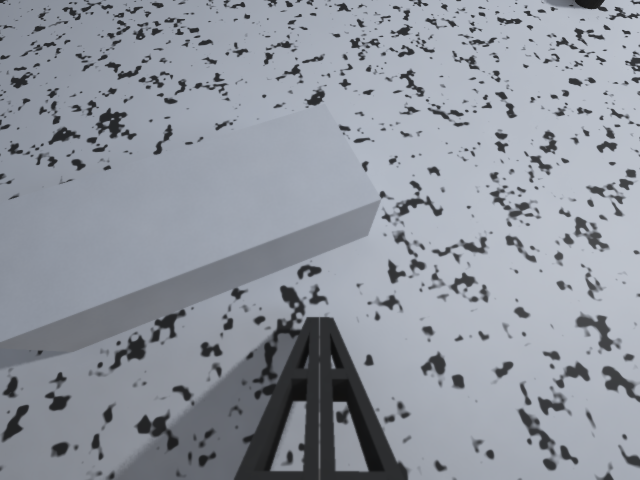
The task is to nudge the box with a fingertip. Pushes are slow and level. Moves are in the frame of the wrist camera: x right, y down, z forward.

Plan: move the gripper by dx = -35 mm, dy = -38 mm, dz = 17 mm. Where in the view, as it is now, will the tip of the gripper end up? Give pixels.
[239, 226]

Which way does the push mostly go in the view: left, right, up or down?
up

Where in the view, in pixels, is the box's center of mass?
[204, 222]

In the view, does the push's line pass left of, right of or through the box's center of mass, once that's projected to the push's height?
Right of it

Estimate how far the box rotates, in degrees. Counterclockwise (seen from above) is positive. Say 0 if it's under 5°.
11
